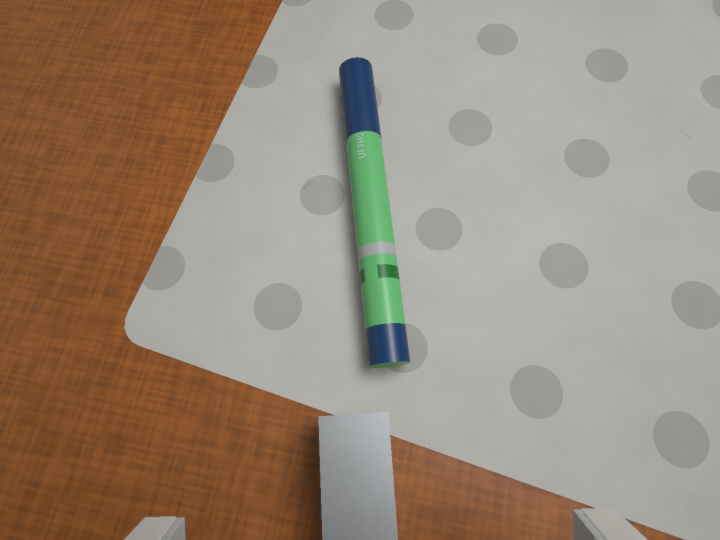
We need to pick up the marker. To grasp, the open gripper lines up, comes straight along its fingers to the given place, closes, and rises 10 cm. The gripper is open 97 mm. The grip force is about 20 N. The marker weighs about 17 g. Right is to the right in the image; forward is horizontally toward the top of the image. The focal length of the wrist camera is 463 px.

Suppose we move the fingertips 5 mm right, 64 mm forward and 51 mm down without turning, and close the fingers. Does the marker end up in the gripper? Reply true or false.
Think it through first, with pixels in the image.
Open fingertips: [266, 324] and [509, 318]
Their height above the table: 7 mm
Way in: clear.
The fingers overlap it by 12 mm from their tips.
Width at the pads: 16 mm
Once gripped, the pads press on it about 5° from head-on.
Weight: about 17 g
Center of mass: [370, 200]
The pads can hold that.
Answer: true
